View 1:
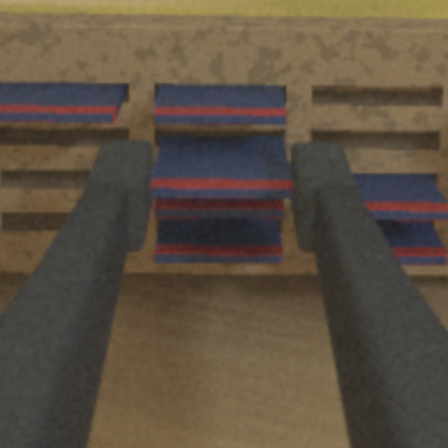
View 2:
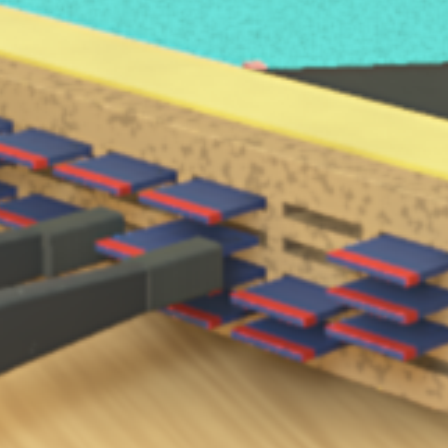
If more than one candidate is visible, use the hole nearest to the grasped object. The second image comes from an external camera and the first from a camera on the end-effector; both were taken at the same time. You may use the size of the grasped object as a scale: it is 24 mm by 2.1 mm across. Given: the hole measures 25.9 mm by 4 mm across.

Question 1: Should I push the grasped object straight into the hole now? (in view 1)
Yes. It's lined up and straight, so push it straight in.
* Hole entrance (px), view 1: [220, 138]
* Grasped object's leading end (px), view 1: [222, 140]
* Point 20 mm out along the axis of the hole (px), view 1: [219, 168]
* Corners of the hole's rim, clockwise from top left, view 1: [154, 127], [285, 129], [285, 148], [154, 147]
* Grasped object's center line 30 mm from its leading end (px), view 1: [221, 189]
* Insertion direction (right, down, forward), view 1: [-0.03, -0.26, 0.96]
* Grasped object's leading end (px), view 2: [224, 230]
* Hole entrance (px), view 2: [229, 228]
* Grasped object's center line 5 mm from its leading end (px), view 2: [210, 234]
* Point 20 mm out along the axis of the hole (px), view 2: [171, 245]
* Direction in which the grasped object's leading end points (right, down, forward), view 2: [0.62, -0.34, 0.71]
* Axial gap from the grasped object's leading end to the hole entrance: 2 mm
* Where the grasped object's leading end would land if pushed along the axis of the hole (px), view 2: [230, 228]
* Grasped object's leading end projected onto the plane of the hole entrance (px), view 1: [222, 137]
